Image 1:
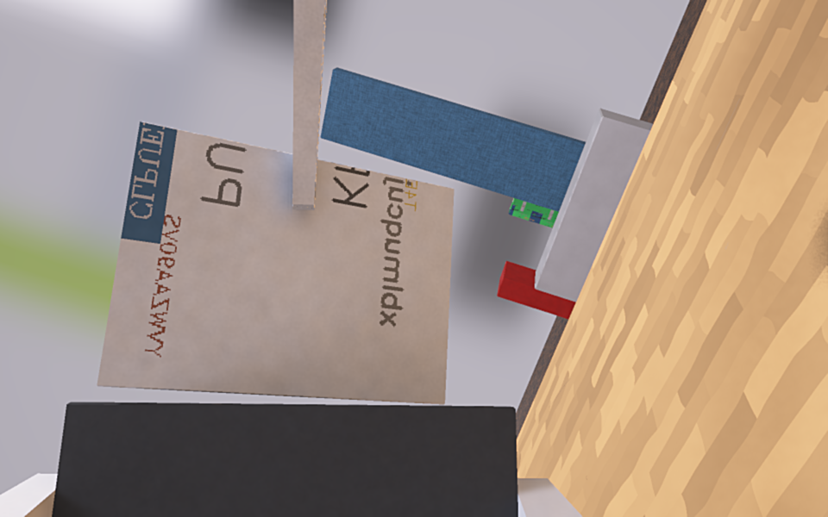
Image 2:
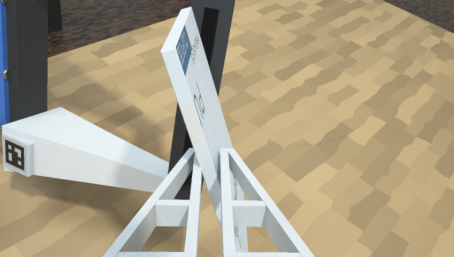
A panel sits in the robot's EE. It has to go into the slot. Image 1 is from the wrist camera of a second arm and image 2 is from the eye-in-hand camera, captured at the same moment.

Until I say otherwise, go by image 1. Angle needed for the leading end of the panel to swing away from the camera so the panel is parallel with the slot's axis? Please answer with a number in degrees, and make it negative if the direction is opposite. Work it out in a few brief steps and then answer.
Leading end at (288, 396)
30 mm back along its center line: (303, 246)
If it were straight, that would be at (296, 246)
The difference has a component of 0.5 px towards the camera
At about 1.17 px/mm, that's 0.5 / 1.17 = 0.4 mm
Its rear end leans asin(0.4 / 30) = 1° that way, so its leading end points away from the camera
So: -1
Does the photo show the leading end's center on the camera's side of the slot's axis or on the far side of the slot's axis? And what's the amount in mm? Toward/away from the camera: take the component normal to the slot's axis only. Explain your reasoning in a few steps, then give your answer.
Image 1: leading end at (288, 396), slot at (298, 404)
Image 2: leading end at (215, 103), slot at (196, 107)
Let g be the gap along the axis, d the offset away from image 1's camera, and s the offset to the right in image 1
s ≈ -1.9 mm
In image 1 it looks 1.5 mm out along the axis: 1.0 g = 1.5
In image 2 it looks 6.2 mm across the axis (right is positive): 0.99 d + 0.14 s = 6.2
Solving: g = 1.5 mm, d = 6.5 mm
So: far side, 6.5 mm
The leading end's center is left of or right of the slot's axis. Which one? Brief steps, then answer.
Leading end at (288, 396), slot at (298, 404)
Gap along the axis ≈ 1.4 mm
Pushed straight in, it lands at (288, 403)
Its miss has a component of 10.4 px left
Scale that way ≈ 5.4 px/mm
Offset = 10.4 / 5.4 = 1.9 mm
So: left
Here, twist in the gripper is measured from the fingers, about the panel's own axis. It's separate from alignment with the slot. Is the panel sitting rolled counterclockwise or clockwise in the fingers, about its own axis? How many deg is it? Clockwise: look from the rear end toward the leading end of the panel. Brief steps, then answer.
Across its leading end, its midline runs from (96, 386) to (441, 404)
Square in the fingers, that would run from (106, 386) to (457, 405)
So it's rolled about 16° counterclockwise
So: counterclockwise, 16 degrees
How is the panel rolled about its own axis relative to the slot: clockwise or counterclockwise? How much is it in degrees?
counterclockwise, 25 degrees
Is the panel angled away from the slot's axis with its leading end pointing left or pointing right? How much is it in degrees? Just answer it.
left, 2 degrees
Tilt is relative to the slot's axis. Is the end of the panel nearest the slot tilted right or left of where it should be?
left
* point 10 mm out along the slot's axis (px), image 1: (301, 349)
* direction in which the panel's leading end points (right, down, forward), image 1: [-0.05, 0.97, -0.22]
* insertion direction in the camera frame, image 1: [-0.01, 0.97, -0.23]
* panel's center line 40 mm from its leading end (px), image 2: (212, 163)
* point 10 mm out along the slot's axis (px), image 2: (195, 118)
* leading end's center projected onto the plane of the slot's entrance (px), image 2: (215, 102)
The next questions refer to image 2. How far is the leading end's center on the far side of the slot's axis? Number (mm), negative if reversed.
-2.5
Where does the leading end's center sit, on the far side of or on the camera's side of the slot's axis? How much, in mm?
camera's side, 2.5 mm
